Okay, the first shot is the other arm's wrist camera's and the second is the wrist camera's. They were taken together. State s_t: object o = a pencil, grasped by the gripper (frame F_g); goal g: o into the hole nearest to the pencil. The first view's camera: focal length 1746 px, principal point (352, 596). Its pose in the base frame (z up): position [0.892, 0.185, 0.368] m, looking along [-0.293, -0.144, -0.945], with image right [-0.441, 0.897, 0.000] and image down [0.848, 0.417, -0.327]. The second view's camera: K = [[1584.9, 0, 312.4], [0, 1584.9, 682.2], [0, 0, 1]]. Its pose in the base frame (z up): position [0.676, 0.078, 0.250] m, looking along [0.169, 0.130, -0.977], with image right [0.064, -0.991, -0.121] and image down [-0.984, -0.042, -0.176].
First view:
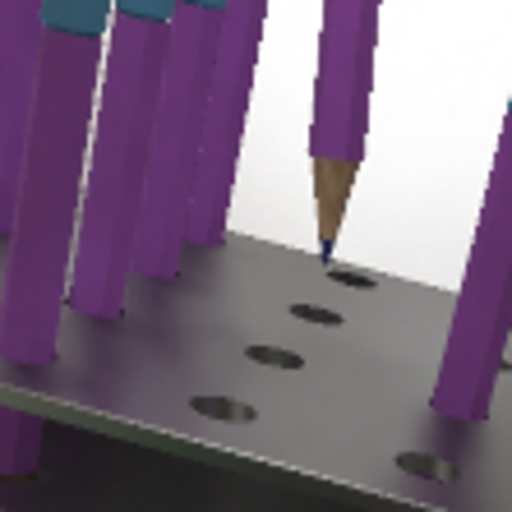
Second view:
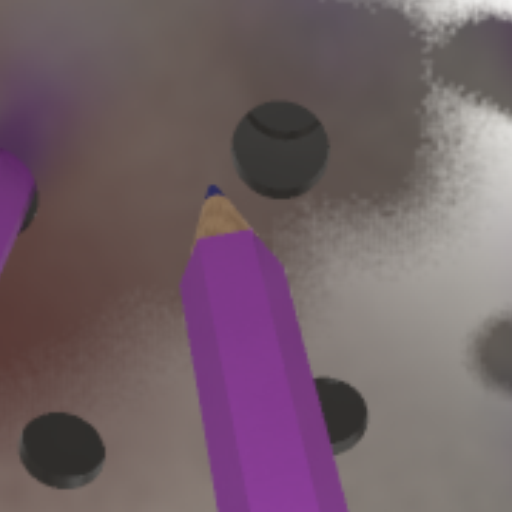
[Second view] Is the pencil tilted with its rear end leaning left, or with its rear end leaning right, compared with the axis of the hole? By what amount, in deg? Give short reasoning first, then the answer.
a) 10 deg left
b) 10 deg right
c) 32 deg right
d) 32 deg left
Leading end at (212, 188)
50 mm back along its center line: (272, 466)
If it were straight, that would be at (172, 409)
The difference has a component of 107.4 px right
At about 12.25 px/mm, that's 107.4 / 12.25 = 8.8 mm
Its rear end leans asin(8.8 / 50) = 10° that way, so its leading end points left
Final answer: b
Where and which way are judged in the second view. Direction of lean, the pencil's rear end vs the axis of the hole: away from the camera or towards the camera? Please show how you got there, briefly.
Leading end at (212, 188)
50 mm back along its center line: (272, 466)
If it were straight, that would be at (172, 409)
The difference has a component of 47.6 px away from the camera
At about 10.82 px/mm, that's 47.6 / 10.82 = 4.4 mm
Its rear end leans asin(4.4 / 50) = 5° that way, so its leading end points towards the camera
Final answer: away
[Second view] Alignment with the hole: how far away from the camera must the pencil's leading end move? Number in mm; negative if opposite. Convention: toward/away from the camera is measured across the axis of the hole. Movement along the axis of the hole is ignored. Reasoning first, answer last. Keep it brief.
The second view: leading end at (212, 188), hole at (280, 150)
The first view: leading end at (325, 264), hole at (274, 357)
Let g be the gap along the axis, d the offset away from the second view's camera, and s the offset to the right in the second view
s ≈ -6.8 mm
In the second view it looks 4.5 mm out along the axis: 0.32 g + 0.95 d + 0.05 s = 4.5
In the first view it looks 17.6 mm out along the axis: 0.96 g + 0.26 d + 0.14 s = 17.6
Solving: g = 19.7 mm, d = -1.6 mm
Final answer: +1.6
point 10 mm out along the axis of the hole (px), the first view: (285, 304)
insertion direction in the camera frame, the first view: [-0.22, 0.89, 0.41]
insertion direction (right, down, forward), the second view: [0.01, -0.60, 0.80]
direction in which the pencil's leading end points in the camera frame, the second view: [-0.15, -0.68, 0.71]
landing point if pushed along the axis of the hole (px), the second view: (223, 127)
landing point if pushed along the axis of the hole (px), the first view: (301, 370)
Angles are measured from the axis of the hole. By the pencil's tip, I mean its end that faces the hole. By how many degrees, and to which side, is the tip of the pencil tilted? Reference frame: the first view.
7° to the right
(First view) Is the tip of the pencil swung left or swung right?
It's swung right.
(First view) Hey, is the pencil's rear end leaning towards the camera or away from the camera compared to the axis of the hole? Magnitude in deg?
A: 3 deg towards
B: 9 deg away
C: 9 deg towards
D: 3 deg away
B
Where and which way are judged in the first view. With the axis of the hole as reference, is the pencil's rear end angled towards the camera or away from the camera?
away
